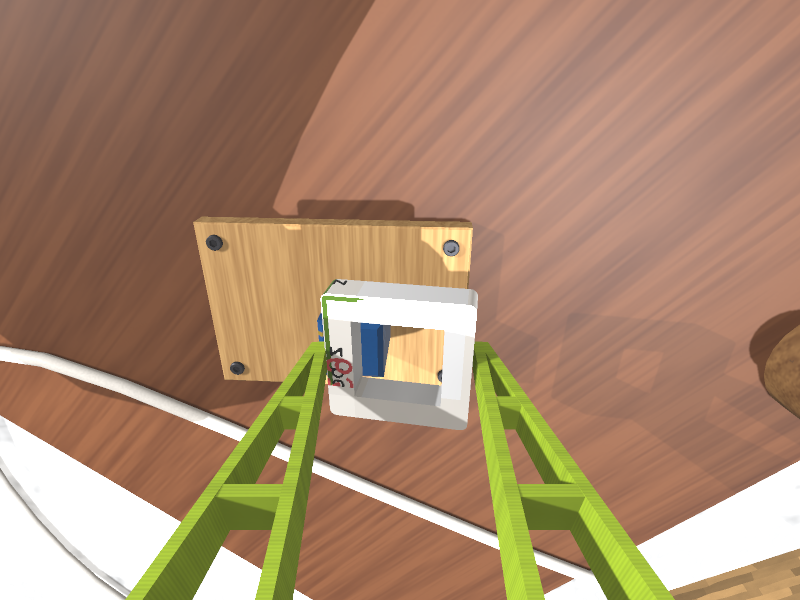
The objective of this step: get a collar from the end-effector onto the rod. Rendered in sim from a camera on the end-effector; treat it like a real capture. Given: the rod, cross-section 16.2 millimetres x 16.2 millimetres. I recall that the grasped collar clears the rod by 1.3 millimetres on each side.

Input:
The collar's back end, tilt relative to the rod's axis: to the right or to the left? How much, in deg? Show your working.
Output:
Leading end at (402, 346)
10 mm back along its center line: (394, 373)
If it were straight, that would be at (399, 373)
The difference has a component of 5.4 px to the left
At about 5.01 px/mm, that's 5.4 / 5.01 = 1.1 mm
Its back end leans asin(1.1 / 10) = 6° that way, so its leading end points to the right
Answer: left, 6 degrees
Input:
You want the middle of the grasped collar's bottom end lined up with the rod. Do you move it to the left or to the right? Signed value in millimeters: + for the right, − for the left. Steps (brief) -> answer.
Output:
Leading end at (402, 346), rod at (350, 352)
Gap along the axis ≈ 10.6 mm
Pushed straight on, it lands at (405, 323)
Its miss has a component of 47.7 px to the right
Scale that way ≈ 4.1 px/mm
Offset = 47.7 / 4.1 = 11.6 mm
Answer: -11.6
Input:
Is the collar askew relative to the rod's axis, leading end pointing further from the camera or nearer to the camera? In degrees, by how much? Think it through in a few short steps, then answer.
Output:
If it were straight, the collar would be seen about 32° from end-on
It's seen about 34° from end-on
Its back end leans 34 - 32 = 2° further from the camera, so its leading end points nearer to the camera
Answer: nearer, 2 degrees
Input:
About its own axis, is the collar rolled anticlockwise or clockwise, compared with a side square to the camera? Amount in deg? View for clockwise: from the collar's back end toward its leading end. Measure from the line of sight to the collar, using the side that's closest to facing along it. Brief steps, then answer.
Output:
Across its leading end, its midline runs from (335, 339) to (473, 353)
Square to the camera, that would run from (336, 325) to (469, 367)
So it's rolled about 15° anticlockwise
Answer: anticlockwise, 15 degrees
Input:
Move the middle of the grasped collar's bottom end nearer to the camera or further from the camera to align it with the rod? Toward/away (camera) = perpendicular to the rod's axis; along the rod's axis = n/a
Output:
further
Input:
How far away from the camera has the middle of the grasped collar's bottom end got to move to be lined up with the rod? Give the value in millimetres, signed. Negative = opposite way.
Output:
+11.3
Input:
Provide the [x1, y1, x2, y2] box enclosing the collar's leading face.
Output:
[331, 277, 478, 409]
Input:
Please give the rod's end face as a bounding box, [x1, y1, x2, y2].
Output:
[321, 327, 378, 375]
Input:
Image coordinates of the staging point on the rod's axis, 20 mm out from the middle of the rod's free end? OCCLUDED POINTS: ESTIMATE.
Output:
(335, 403)
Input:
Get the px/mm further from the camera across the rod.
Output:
3.4
